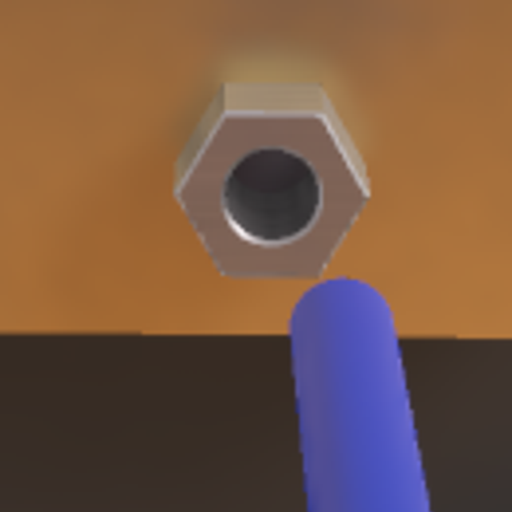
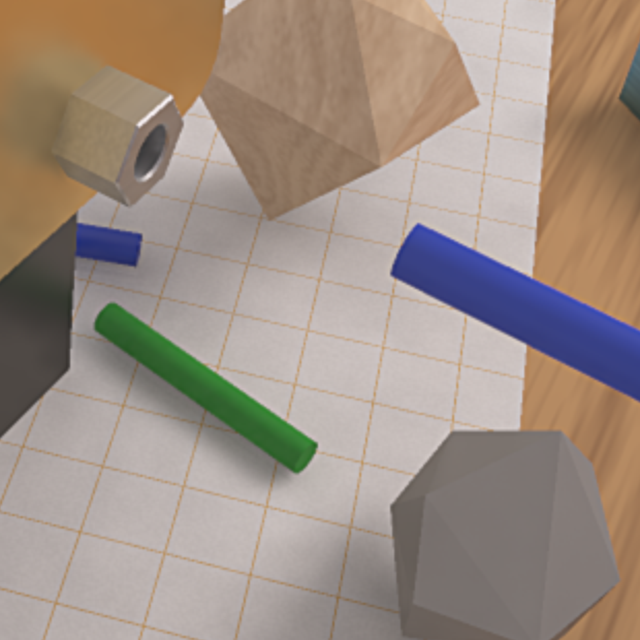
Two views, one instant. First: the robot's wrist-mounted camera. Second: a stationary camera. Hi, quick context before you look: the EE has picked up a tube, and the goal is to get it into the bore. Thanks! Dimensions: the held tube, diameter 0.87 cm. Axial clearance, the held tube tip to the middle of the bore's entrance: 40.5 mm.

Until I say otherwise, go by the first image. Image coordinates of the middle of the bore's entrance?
[272, 196]

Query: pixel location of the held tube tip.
[341, 327]

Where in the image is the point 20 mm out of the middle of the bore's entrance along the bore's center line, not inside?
[275, 254]

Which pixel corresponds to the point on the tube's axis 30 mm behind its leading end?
[361, 460]

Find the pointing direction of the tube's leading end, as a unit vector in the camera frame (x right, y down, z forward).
[-0.04, -0.40, 0.92]

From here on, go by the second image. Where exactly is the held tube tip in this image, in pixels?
[405, 250]

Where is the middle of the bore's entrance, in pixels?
[152, 152]

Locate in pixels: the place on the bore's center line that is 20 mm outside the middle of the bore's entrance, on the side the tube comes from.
[264, 207]

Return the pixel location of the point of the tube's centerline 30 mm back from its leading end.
[602, 347]

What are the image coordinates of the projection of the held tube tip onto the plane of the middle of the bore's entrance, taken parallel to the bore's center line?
[170, 138]

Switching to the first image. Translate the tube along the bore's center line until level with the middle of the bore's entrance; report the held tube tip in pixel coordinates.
[326, 201]

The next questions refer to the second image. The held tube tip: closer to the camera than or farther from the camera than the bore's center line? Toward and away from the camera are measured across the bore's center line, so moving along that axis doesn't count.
Farther

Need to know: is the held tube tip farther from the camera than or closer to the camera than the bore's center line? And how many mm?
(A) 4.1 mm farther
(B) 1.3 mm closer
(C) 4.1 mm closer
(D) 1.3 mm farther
A

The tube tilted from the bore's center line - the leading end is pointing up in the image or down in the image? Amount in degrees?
Up, 1 degree

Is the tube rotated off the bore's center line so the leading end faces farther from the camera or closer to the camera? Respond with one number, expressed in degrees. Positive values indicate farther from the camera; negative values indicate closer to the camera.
-2

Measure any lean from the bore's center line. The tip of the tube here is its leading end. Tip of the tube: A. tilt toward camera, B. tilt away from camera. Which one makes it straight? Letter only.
B
